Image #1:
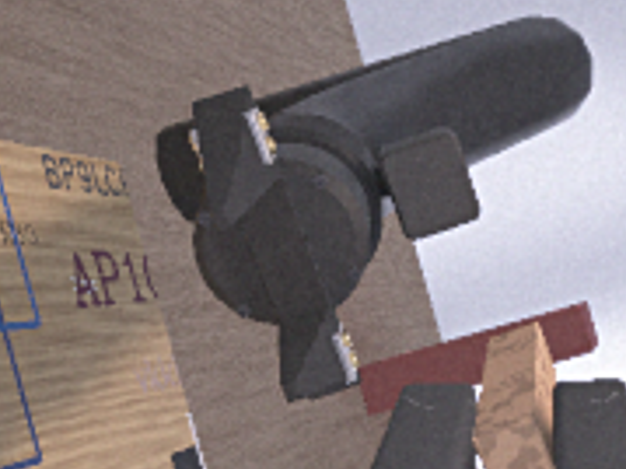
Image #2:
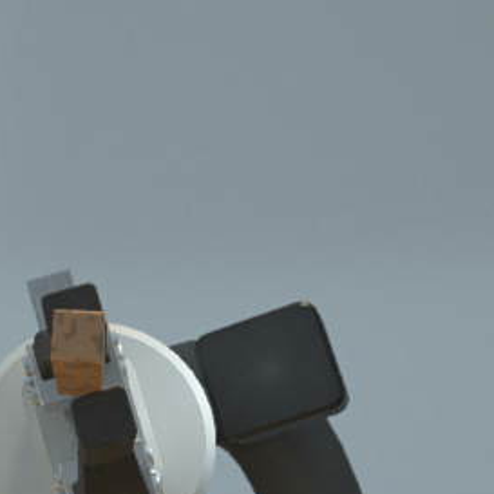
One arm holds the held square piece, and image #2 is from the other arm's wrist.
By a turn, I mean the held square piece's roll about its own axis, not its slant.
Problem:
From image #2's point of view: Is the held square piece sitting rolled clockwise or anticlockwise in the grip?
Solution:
clockwise
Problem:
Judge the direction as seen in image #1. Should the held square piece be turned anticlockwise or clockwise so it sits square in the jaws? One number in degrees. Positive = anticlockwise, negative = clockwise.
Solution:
-19
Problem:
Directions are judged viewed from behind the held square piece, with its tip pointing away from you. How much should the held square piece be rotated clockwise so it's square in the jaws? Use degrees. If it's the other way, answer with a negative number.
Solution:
19
